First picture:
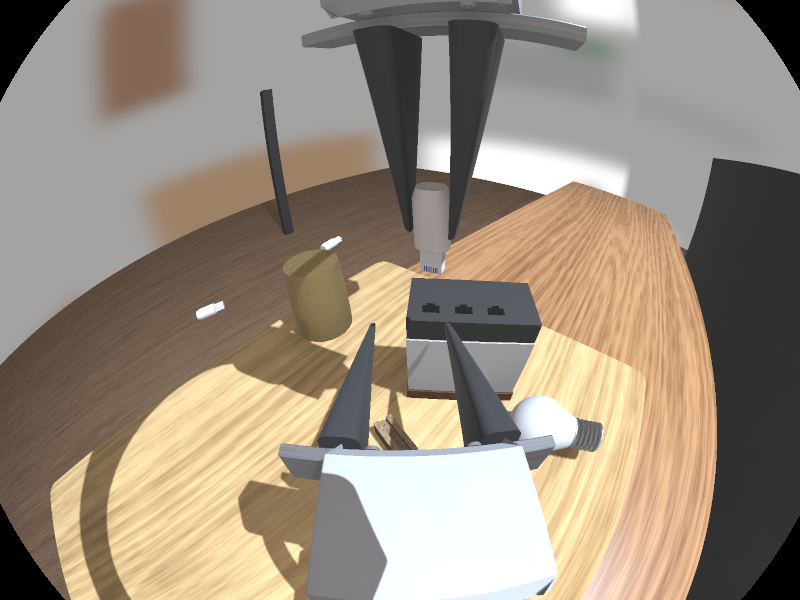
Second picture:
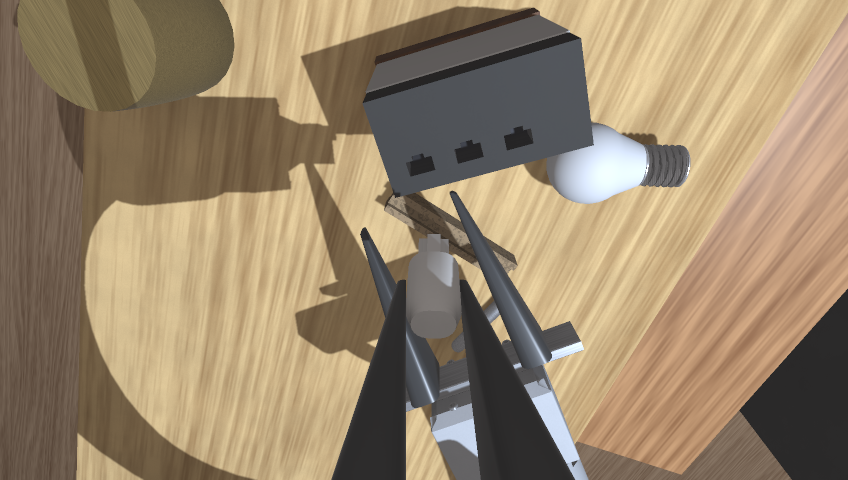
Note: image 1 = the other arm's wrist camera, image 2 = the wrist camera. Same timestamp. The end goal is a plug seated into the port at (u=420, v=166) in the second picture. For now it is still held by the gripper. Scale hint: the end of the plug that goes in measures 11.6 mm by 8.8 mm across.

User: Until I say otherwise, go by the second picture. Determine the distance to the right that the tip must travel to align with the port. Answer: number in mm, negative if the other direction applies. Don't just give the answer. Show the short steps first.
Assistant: Tip at x=433, y=245, port at x=420, y=166
Gap along the axis ≈ 44.7 mm
Pushed straight in, it lands at x=431, y=198
Its miss has a component of 10.4 px to the right
Scale that way ≈ 2.14 px/mm
Offset = 10.4 / 2.14 = 4.9 mm
=> -4.9
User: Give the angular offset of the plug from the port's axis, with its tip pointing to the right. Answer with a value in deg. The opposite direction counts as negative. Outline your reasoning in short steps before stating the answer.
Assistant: Tip at x=433, y=245
30 mm back along its center line: x=433, y=292
If it were straight, that would be at x=435, y=289
The difference has a component of 1.8 px to the left
At about 2.9 px/mm, that's 1.8 / 2.9 = 0.6 mm
Its back end leans asin(0.6 / 30) = 1° that way, so its tip points to the right
=> 1
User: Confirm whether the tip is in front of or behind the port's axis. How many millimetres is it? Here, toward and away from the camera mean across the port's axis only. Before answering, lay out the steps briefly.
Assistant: The second picture: tip at x=433, y=245, port at x=420, y=166
The first picture: tip at x=432, y=269, port at x=430, y=308
Let g be the gap along the axis, d the offset away from the second picture's camera, and s the offset to the right in the second picture
s ≈ 4.8 mm
In the second picture it looks 31.0 mm out along the axis: 0.36 g + 0.93 d - 0.03 s = 31.0
In the first picture it looks 21.1 mm out along the axis: 0.73 g - 0.66 d - 0.18 s = 21.1
Solving: g = 44.7 mm, d = 16.2 mm
=> 16.2 mm behind
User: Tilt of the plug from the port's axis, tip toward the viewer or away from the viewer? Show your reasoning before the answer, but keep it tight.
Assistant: If it were straight, the plug would be seen about 30° from end-on
It's seen about 32° from end-on
Its back end leans 32 - 30 = 2° away from the viewer, so its tip points toward the viewer
=> Toward
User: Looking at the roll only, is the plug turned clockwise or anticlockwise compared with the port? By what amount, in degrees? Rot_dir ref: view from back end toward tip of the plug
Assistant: 17 degrees clockwise
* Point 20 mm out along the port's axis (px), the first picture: x=431, y=285
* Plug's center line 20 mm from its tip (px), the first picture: x=432, y=237
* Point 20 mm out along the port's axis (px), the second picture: x=420, y=183
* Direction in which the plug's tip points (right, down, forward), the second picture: [0.02, -0.53, 0.85]
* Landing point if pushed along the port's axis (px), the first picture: x=430, y=326
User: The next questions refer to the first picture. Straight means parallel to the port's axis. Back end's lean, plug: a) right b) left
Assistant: b
